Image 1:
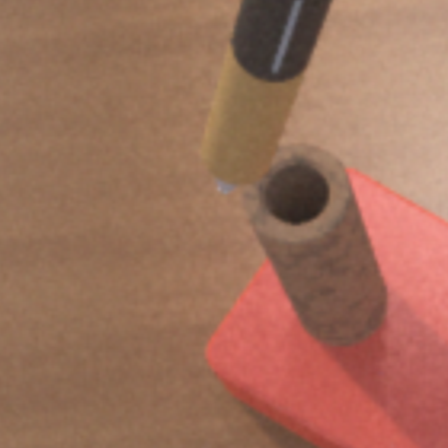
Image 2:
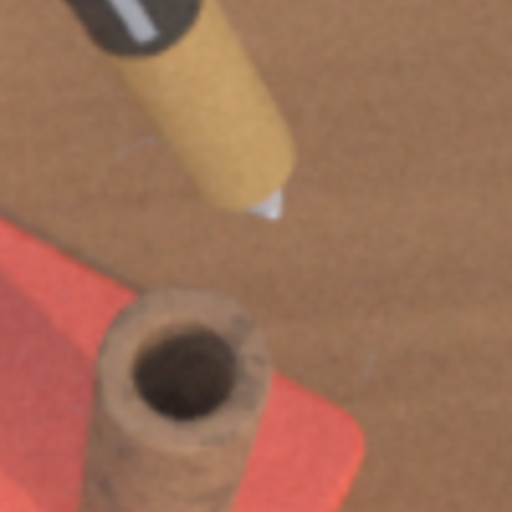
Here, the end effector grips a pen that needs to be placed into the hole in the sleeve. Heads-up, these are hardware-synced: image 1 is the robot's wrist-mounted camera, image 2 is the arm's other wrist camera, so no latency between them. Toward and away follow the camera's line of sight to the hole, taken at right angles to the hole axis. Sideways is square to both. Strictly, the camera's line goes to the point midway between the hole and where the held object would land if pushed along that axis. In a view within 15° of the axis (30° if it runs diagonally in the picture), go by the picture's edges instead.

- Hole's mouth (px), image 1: (296, 192)
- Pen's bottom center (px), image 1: (224, 190)
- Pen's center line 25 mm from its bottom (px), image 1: (249, 113)
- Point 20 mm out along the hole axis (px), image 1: (272, 135)
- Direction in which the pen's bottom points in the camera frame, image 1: [-0.31, 0.26, 0.91]
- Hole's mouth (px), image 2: (184, 367)
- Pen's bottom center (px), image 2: (273, 212)
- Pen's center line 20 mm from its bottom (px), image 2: (218, 123)
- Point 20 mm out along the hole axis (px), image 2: (201, 289)
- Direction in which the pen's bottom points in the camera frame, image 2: [0.31, 0.22, 0.93]
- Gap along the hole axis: 18.6 mm
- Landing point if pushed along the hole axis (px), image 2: (252, 290)
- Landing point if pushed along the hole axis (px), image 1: (250, 240)

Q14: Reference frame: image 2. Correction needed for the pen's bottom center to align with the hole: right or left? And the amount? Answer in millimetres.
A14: 4.3 mm left

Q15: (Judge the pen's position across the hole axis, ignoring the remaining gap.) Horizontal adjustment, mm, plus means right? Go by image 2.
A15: -4.3 mm

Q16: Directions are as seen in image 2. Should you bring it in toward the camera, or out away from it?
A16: In toward the camera

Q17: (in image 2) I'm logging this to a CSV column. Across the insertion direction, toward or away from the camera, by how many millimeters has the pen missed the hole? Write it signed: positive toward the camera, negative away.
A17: -8.6

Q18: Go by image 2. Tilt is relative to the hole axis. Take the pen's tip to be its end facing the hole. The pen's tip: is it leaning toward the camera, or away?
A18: away

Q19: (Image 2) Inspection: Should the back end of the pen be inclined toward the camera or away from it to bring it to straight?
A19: The back end should be inclined 5° away from the camera.

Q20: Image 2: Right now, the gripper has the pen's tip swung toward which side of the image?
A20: Right

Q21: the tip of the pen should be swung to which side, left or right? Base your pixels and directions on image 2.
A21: left

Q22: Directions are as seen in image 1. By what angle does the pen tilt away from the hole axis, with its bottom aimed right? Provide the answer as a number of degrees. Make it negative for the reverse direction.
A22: -16
